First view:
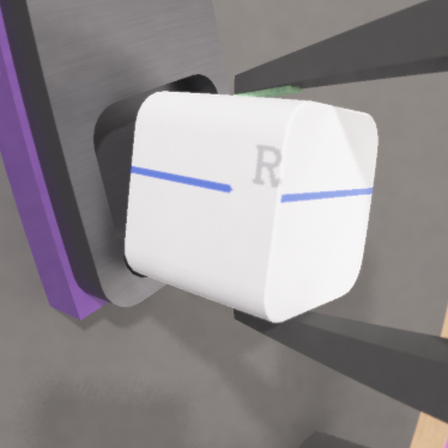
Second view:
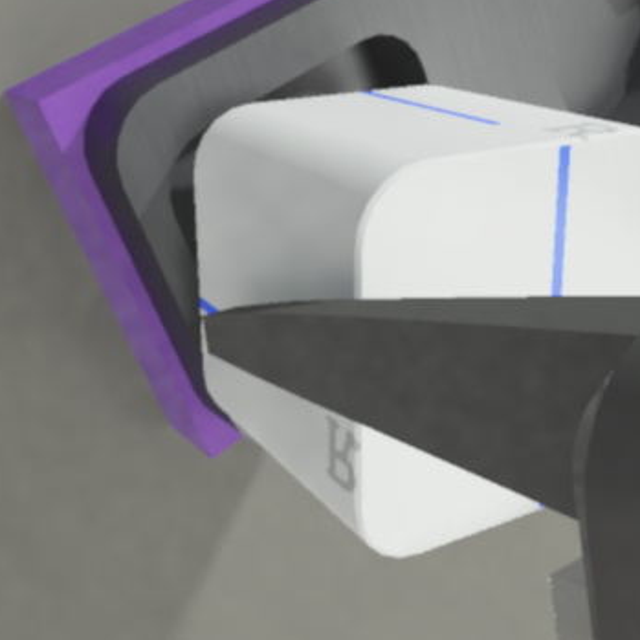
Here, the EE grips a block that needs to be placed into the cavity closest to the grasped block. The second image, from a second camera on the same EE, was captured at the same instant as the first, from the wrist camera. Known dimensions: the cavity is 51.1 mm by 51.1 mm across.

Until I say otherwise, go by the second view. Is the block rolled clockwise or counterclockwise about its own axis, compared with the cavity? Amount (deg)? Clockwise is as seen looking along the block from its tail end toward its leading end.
21 degrees clockwise
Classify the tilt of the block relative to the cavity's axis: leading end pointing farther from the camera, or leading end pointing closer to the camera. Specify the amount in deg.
3 degrees farther
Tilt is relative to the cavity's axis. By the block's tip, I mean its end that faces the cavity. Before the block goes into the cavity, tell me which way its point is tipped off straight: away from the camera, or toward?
Away
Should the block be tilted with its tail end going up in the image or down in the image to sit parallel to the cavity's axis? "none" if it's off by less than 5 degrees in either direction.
none
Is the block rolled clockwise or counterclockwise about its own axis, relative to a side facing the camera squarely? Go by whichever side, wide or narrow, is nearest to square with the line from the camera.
counterclockwise
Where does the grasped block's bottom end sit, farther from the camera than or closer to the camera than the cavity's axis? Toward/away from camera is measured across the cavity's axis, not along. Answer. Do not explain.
closer
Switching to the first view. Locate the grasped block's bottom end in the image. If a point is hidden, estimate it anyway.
[192, 183]
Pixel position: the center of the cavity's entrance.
[174, 172]
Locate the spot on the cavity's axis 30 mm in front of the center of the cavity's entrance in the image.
[258, 180]
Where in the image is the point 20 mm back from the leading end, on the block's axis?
[248, 194]
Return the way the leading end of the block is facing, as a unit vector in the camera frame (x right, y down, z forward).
[-0.75, -0.14, 0.65]
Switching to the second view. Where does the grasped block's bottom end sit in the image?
[340, 248]
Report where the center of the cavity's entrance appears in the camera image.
[338, 222]
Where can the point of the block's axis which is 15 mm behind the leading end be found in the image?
[393, 274]
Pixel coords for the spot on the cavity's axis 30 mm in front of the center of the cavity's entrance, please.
[459, 264]
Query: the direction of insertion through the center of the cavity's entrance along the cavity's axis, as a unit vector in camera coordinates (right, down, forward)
[-0.55, -0.21, 0.81]
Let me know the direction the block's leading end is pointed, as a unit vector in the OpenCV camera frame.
[-0.49, -0.24, 0.84]
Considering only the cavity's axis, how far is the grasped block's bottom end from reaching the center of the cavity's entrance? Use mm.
4.6 mm
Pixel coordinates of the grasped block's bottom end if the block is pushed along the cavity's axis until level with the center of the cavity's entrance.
[325, 242]
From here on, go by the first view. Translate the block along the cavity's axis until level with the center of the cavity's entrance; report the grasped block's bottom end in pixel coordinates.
[181, 181]
